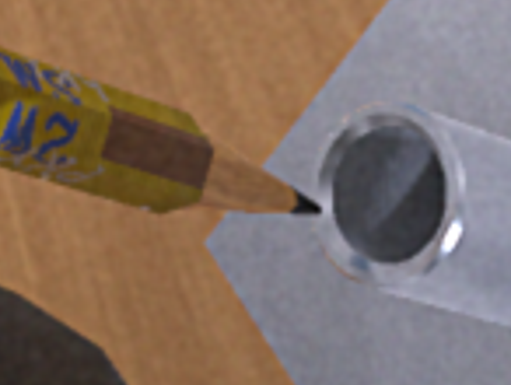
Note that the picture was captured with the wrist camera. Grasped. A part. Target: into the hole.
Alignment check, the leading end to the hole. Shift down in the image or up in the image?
Up
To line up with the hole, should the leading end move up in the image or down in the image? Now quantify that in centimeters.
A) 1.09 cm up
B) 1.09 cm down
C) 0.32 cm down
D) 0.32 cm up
D
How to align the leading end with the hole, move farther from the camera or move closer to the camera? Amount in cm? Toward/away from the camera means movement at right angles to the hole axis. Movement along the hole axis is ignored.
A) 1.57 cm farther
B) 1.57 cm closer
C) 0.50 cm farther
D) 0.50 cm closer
D
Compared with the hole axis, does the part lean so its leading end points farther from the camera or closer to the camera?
Farther
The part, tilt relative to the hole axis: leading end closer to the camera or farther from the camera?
Farther
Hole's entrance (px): (379, 191)
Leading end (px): (318, 209)
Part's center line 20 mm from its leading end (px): (161, 159)
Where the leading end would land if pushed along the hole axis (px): (328, 212)
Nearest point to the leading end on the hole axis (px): (369, 188)
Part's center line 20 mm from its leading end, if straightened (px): (151, 159)
